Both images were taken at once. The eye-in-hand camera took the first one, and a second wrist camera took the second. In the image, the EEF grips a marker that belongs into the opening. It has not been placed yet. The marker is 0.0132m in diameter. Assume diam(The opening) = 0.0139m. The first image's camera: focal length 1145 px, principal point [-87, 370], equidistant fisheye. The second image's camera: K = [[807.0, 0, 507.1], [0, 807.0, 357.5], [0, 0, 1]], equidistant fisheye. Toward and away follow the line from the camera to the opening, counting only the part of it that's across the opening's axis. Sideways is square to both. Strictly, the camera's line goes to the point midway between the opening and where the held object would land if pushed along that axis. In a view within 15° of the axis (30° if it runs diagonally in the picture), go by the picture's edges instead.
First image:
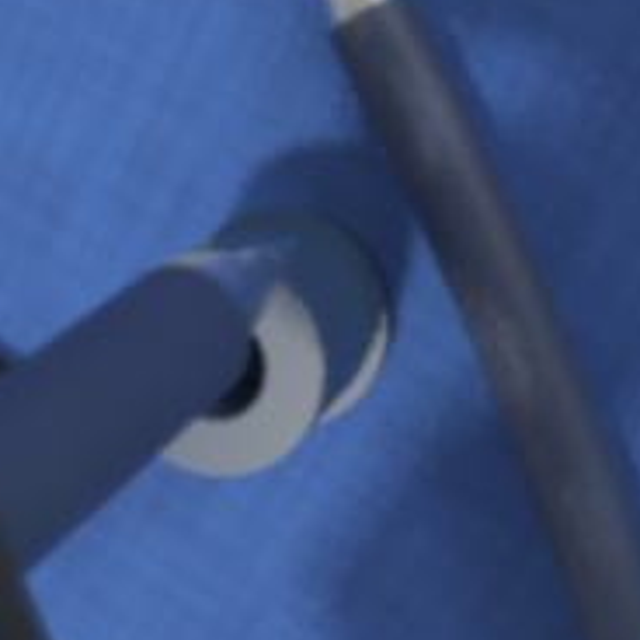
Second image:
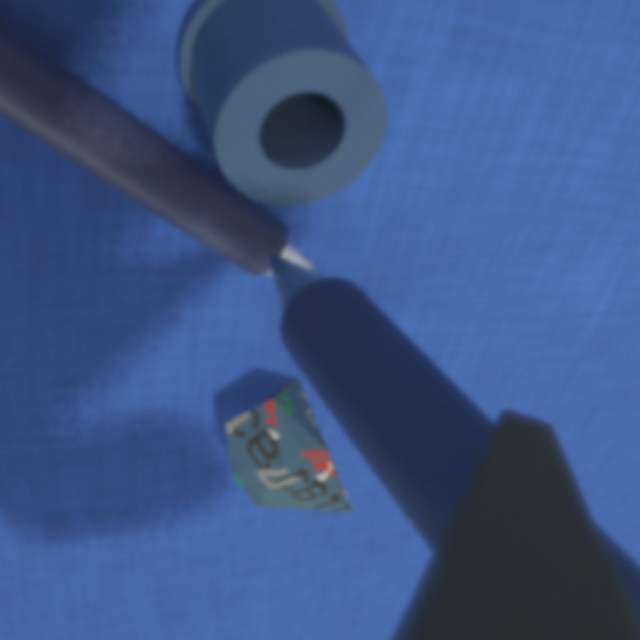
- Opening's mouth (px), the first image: [212, 365]
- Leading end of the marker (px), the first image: [292, 242]
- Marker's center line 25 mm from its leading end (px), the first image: [182, 333]
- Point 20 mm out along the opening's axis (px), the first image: [149, 407]
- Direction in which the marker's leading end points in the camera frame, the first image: [0.65, -0.42, 0.63]
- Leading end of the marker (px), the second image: [272, 257]
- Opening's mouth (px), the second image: [302, 131]
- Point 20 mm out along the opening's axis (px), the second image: [338, 202]
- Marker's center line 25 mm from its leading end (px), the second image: [327, 323]
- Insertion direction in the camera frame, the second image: [-0.43, -0.69, 0.59]
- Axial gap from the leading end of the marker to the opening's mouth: 6.2 mm
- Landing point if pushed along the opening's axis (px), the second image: [264, 234]
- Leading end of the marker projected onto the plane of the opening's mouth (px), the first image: [306, 236]
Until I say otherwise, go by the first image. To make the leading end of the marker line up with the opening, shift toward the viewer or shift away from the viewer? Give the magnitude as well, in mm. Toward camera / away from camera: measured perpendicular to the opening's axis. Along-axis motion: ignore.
18.3 mm away
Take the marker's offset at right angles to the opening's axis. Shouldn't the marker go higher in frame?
No
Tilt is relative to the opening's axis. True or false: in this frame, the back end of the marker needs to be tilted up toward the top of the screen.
True
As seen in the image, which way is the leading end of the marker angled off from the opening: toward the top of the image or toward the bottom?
top
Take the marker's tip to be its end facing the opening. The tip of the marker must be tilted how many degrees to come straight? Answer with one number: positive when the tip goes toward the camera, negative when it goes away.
-15°
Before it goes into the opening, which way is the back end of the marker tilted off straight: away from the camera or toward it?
The back end is tilted 15° away from the camera.
